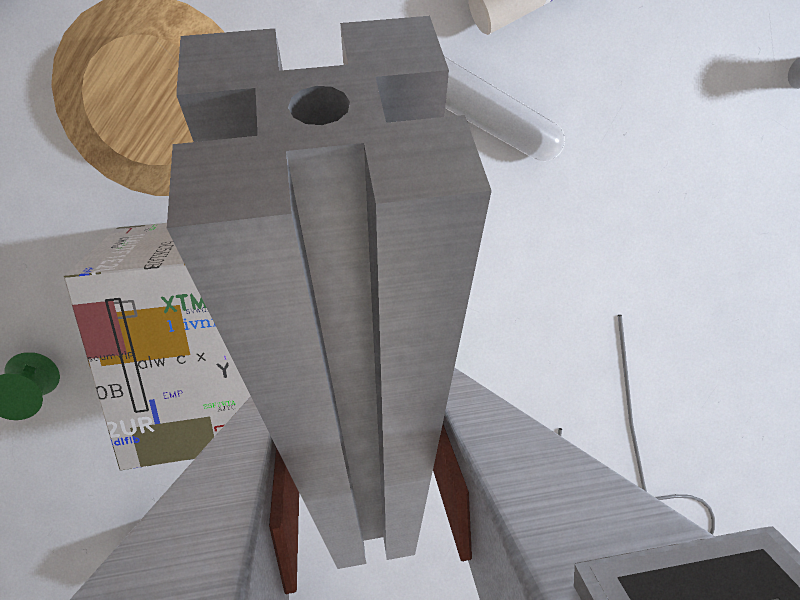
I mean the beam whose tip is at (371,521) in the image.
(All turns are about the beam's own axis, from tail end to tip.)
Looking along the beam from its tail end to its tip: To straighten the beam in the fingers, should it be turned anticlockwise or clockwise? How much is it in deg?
0 degrees
